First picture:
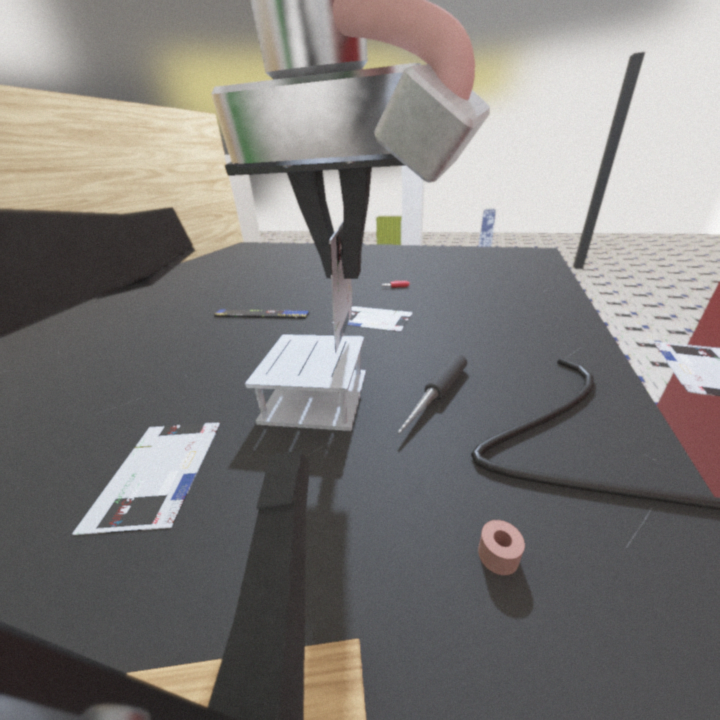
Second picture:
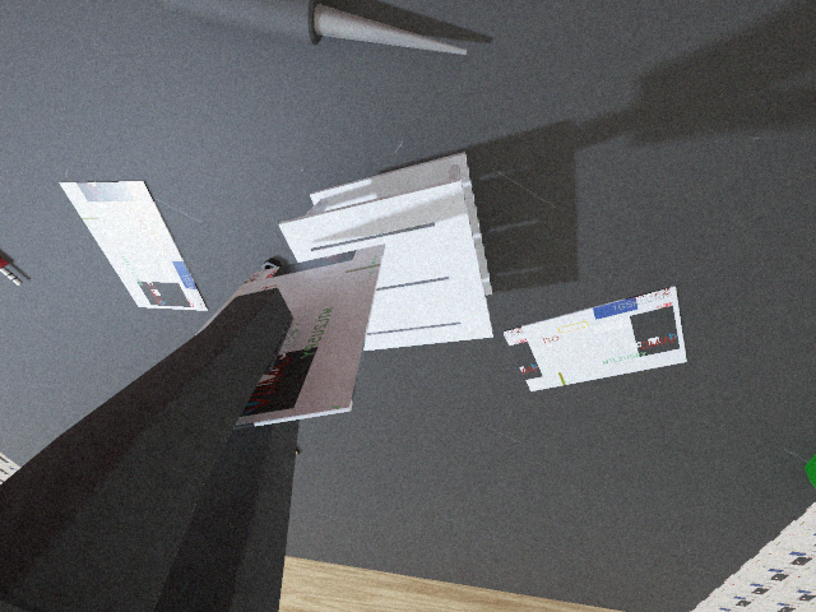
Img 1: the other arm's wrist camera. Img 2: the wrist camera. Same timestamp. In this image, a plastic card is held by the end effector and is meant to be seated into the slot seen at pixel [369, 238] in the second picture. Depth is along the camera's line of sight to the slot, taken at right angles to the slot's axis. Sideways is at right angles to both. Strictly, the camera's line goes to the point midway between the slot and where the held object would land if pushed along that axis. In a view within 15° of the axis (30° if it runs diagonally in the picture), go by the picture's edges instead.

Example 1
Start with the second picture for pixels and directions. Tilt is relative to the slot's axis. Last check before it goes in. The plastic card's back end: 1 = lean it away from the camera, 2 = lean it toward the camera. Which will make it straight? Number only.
1
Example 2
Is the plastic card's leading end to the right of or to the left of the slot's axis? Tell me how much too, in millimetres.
left, 12 mm
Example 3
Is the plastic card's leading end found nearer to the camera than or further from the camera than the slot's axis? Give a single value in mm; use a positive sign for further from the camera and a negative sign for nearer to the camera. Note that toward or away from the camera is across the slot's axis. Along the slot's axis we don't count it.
13
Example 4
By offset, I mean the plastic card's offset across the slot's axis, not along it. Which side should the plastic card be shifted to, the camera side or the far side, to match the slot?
The camera side, 13 mm.
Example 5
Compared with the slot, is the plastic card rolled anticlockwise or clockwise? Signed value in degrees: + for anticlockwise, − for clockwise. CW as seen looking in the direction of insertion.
-3
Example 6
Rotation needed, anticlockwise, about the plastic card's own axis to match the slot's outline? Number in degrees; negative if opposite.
3
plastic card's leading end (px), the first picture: [344, 332]
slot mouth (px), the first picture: [339, 357]
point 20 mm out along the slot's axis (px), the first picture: [337, 334]
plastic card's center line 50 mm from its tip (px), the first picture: [342, 275]
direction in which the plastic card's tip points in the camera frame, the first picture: [-0.01, 0.74, 0.67]
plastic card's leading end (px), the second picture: [318, 259]
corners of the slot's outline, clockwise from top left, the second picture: [312, 248], [432, 223], [433, 226], [313, 251]
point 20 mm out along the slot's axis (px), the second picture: [355, 263]
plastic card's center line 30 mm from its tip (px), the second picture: [296, 294]
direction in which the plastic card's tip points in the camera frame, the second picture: [0.02, -0.50, 0.87]
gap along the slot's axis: 13 mm
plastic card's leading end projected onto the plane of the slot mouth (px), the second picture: [329, 243]
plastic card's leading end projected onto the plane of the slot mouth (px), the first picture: [345, 346]
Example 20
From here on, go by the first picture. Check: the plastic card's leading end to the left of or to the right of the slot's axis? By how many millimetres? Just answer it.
right, 5 mm
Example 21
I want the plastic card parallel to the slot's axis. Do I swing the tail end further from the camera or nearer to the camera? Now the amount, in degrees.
further, 11°
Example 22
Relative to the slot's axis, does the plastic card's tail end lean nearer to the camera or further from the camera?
nearer
